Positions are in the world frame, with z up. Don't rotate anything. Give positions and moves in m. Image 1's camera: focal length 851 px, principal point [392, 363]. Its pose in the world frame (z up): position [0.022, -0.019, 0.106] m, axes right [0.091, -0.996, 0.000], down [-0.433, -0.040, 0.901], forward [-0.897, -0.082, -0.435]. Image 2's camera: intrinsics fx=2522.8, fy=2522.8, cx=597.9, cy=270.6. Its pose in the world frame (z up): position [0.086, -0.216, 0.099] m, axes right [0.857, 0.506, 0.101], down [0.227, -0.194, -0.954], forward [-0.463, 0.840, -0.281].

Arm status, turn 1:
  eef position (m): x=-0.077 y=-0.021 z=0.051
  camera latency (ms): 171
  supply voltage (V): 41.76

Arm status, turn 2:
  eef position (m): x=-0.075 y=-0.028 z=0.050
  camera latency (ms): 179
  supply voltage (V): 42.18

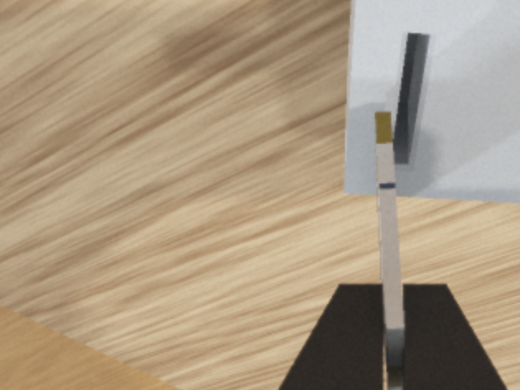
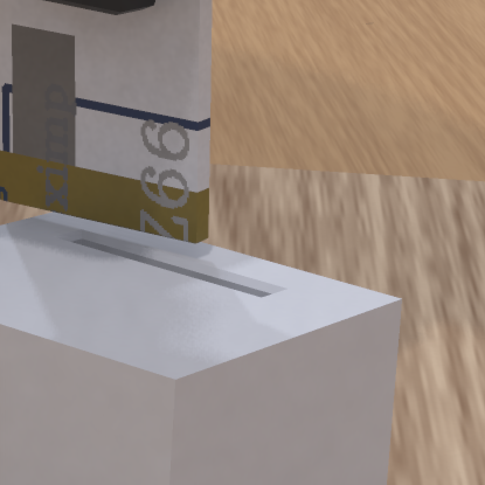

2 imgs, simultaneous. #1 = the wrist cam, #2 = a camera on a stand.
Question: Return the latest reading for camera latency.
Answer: 179 ms
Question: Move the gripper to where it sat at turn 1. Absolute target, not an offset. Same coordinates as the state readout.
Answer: x=-0.077 y=-0.021 z=0.051
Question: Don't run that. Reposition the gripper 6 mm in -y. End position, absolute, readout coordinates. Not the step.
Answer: x=-0.075 y=-0.034 z=0.050
